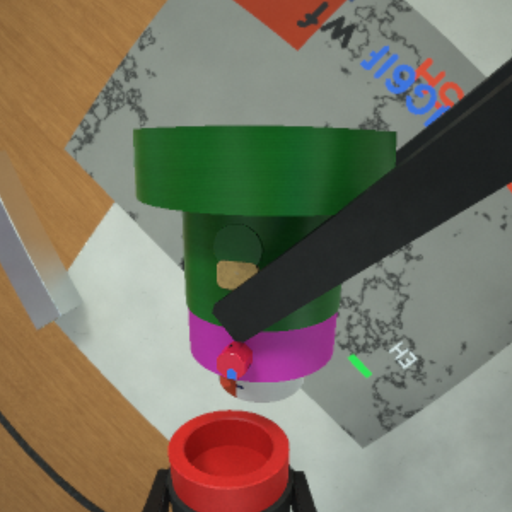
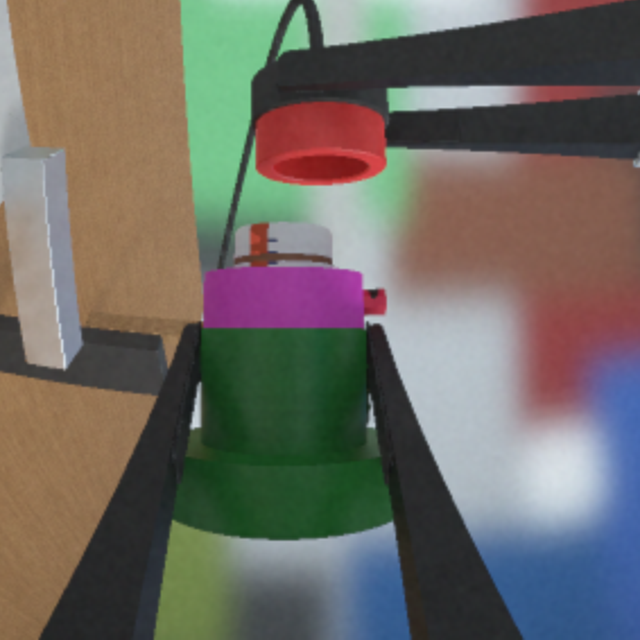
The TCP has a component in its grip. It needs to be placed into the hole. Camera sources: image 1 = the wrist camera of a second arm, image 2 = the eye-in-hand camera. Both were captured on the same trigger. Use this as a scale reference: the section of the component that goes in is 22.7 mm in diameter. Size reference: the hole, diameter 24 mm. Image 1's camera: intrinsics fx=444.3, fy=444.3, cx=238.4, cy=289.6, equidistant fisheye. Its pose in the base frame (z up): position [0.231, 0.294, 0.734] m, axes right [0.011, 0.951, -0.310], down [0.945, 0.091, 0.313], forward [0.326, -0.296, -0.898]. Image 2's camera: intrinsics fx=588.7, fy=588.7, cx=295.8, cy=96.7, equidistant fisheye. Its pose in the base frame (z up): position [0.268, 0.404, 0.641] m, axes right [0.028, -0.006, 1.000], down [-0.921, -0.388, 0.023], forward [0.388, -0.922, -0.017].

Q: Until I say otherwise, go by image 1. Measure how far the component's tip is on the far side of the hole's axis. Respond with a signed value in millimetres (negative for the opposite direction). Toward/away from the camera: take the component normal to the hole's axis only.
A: 6.8
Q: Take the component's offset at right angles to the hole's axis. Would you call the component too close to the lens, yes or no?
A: No
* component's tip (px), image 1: (261, 379)
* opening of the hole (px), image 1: (228, 444)
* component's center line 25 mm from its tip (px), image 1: (263, 290)
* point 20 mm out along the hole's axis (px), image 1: (225, 383)
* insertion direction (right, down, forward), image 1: [0.02, 0.93, 0.36]
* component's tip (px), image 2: (283, 231)
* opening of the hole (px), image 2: (321, 169)
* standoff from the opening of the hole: 16.8 mm
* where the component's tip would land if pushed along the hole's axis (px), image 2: (283, 162)
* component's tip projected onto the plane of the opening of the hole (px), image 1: (261, 428)
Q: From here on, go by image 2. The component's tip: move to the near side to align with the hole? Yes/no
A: no
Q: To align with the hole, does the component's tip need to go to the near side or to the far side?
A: far side
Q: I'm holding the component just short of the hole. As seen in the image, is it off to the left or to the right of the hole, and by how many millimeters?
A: To the left, 9.3 mm
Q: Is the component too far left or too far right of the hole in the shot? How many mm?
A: Left, 9.3 mm
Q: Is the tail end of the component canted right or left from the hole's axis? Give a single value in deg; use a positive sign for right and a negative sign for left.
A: 0
